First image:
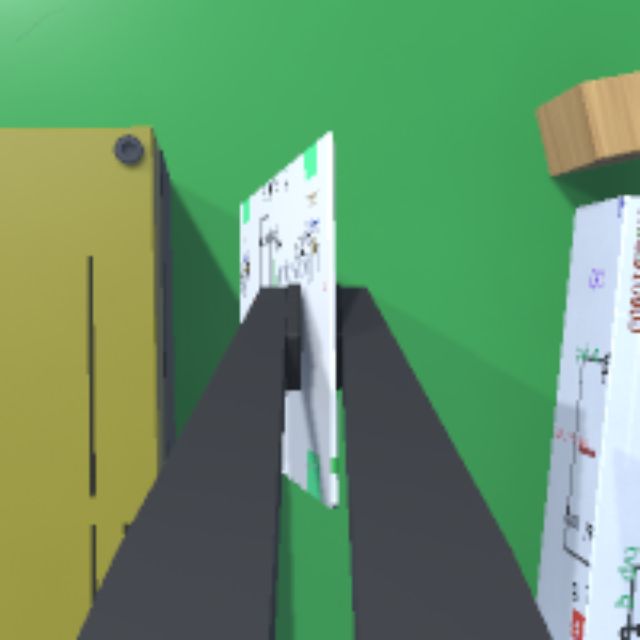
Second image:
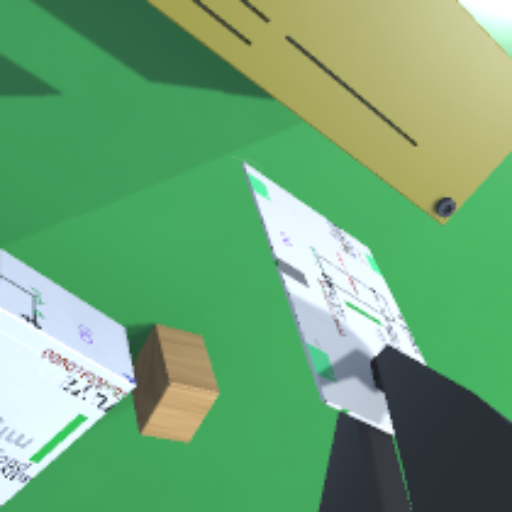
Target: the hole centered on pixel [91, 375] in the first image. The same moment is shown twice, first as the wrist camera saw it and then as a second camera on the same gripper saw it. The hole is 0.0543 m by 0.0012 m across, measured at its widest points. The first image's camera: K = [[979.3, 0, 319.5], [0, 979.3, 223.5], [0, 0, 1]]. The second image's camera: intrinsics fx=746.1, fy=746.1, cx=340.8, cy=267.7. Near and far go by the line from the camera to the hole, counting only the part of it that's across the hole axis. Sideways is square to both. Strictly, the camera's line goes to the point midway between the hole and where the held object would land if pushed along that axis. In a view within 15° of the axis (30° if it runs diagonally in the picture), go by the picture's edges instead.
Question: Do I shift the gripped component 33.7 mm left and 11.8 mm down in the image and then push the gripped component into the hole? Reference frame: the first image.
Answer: No. Tilt the gripped component's back end 7° left, pivoting on its tip. Then make that move, and slide it straight in.
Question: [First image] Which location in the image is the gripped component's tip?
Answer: (241,323)
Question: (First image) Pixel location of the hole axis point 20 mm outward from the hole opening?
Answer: (80,383)
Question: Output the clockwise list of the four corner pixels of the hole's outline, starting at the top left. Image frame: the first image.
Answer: (87,261), (92,260), (95,492), (90,492)
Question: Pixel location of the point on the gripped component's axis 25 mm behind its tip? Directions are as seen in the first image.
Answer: (260,322)
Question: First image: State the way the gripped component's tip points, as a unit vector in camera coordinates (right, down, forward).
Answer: [-0.23, 0.11, 0.97]
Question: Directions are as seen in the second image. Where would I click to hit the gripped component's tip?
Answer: (309,208)
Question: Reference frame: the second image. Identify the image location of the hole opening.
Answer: (356,95)
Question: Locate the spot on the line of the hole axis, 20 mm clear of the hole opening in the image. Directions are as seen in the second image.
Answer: (383,122)
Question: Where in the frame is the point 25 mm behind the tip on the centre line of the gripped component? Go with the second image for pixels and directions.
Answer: (332,261)
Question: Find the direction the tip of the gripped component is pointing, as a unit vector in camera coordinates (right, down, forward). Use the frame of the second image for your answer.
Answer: [-0.28, -0.63, 0.72]
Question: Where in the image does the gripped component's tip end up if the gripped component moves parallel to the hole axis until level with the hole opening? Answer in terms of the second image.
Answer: (306,203)
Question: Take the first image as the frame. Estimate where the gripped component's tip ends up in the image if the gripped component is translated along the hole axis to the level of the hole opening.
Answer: (240,323)
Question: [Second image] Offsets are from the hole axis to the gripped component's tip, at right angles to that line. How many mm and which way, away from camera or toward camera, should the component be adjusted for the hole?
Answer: 18.3 mm toward the camera.
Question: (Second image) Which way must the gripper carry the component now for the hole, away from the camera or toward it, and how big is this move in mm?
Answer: Toward the camera, 18.3 mm.
